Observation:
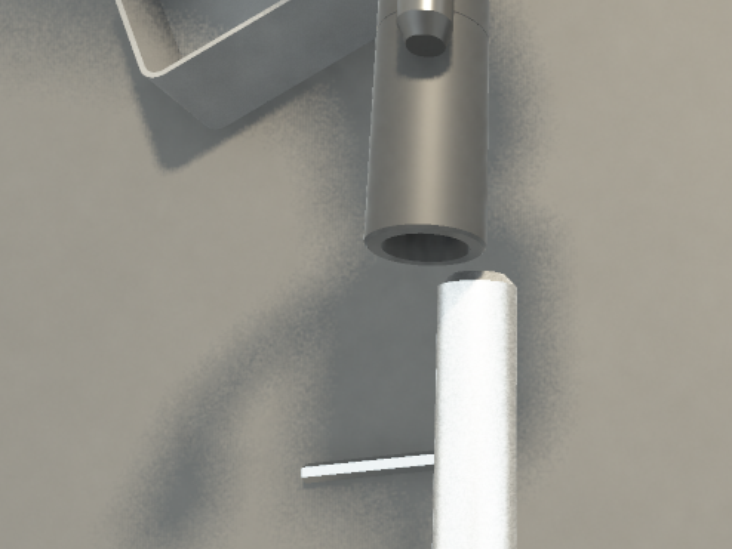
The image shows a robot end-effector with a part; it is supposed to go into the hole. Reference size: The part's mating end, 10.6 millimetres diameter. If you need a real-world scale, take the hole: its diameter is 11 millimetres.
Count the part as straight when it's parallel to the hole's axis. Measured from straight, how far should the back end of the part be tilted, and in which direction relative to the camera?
6°, toward the camera
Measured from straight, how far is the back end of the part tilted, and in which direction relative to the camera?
6°, away from the camera
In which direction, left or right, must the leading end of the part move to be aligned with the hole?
left
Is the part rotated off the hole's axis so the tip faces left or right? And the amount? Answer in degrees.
0°
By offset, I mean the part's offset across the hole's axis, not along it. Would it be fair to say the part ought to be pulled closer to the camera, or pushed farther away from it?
pulled
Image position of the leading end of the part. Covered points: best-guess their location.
[477, 276]
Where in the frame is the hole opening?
[425, 248]
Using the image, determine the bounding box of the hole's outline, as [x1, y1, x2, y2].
[380, 233, 469, 261]
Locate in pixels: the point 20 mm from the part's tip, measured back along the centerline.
[476, 426]
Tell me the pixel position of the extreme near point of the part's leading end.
[478, 270]
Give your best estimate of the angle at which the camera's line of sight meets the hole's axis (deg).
71
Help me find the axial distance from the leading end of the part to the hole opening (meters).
0.0013
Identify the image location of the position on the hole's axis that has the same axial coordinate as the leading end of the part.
[425, 257]
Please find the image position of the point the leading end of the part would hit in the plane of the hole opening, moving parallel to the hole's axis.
[477, 267]
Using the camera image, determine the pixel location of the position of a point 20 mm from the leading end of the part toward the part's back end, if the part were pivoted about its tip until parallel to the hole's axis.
[475, 425]
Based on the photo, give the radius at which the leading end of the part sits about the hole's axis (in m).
0.0098
